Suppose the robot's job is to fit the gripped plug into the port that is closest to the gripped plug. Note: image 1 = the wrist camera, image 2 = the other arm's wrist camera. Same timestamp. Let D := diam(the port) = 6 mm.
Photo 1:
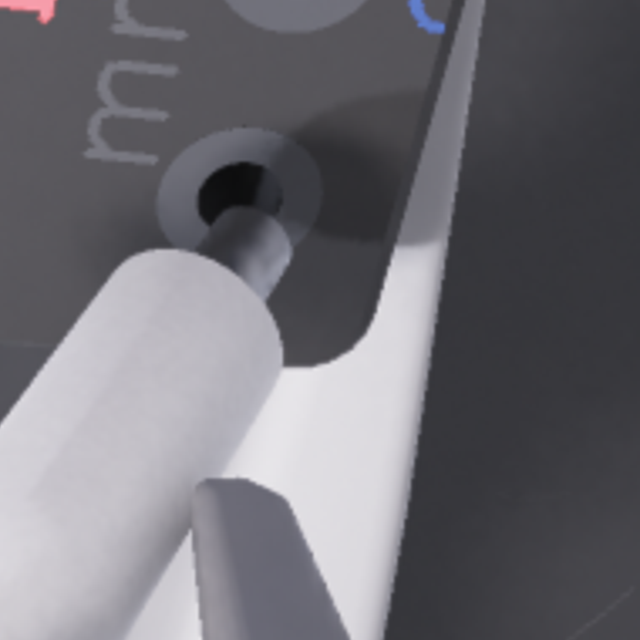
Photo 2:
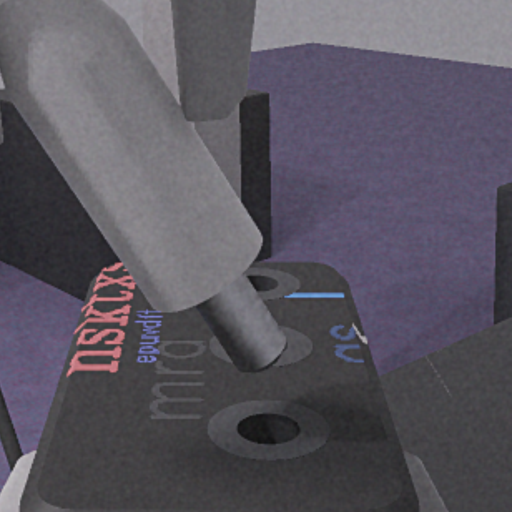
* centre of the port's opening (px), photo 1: (239, 198)
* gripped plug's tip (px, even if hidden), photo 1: (256, 235)
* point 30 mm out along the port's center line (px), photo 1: (328, 504)
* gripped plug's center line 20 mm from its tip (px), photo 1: (132, 422)
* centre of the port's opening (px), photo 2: (268, 428)
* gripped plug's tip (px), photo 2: (265, 358)
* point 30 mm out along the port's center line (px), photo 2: (271, 119)
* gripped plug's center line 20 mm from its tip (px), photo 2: (154, 191)
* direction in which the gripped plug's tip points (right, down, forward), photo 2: [0.51, 0.82, 0.27]
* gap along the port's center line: 6 mm
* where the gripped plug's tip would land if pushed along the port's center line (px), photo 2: (264, 421)
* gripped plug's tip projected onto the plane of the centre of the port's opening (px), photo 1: (239, 180)

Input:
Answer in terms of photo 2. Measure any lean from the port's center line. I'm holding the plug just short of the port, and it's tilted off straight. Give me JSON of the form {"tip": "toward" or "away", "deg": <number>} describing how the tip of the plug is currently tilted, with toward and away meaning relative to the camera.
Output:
{"tip": "away", "deg": 8.8}

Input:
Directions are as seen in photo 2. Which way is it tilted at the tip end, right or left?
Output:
right

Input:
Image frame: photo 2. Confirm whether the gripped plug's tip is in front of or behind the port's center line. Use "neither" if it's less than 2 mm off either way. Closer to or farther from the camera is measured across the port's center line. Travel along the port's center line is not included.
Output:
neither
